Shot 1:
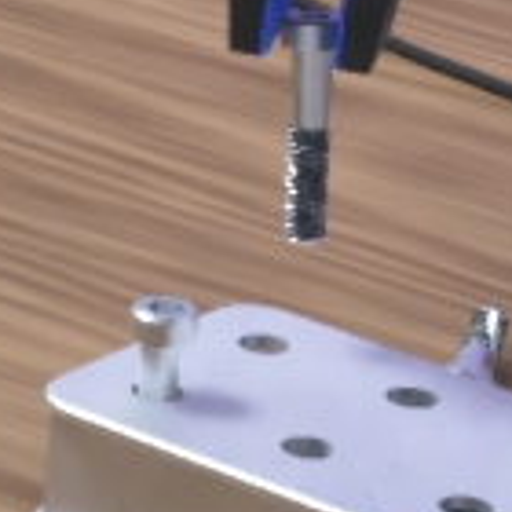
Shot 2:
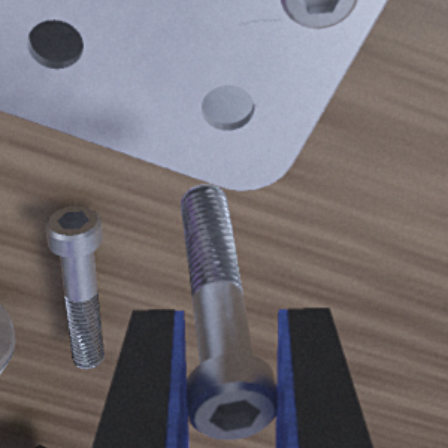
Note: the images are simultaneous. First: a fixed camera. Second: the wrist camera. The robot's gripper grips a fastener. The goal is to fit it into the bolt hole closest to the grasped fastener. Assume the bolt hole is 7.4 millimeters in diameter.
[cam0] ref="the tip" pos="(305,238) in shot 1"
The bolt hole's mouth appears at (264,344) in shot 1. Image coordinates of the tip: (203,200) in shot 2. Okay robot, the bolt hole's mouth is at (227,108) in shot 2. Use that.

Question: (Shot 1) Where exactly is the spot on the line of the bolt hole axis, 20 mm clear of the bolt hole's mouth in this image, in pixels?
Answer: (278,211)
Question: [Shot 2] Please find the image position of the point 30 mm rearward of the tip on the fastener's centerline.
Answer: (232,401)
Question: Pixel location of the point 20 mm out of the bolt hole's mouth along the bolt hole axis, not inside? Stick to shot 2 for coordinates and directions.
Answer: (233,195)
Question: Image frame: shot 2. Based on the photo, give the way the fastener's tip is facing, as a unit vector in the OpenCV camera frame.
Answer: [-0.13, -0.58, 0.80]
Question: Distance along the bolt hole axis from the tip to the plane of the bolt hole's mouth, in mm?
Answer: 15 mm
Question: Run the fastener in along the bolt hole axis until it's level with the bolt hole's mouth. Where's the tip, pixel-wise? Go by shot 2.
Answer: (202,135)
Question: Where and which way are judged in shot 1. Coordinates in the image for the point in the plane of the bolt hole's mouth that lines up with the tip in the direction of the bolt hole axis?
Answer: (294,337)
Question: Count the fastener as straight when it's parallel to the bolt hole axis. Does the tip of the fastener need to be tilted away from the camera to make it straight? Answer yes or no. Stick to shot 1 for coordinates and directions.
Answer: yes
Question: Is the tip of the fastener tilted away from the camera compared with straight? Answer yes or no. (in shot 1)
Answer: no
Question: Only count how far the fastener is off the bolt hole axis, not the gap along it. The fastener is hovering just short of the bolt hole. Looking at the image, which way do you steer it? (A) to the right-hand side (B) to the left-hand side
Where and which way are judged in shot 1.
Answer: B
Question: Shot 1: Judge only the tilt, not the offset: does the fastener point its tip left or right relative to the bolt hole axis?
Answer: right
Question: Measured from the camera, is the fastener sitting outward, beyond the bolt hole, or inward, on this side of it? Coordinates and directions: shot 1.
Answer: Outward
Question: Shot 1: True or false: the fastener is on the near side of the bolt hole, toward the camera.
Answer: False
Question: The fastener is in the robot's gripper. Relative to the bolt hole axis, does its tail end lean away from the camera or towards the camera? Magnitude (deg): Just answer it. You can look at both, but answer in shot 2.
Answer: away, 6°
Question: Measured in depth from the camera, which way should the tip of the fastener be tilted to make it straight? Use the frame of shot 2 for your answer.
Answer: Away from the camera
